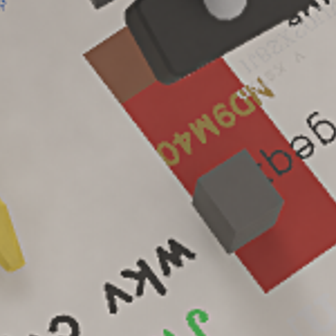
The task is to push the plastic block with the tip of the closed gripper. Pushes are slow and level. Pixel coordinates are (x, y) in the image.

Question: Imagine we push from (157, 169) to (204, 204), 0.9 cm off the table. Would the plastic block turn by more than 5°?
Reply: Yes
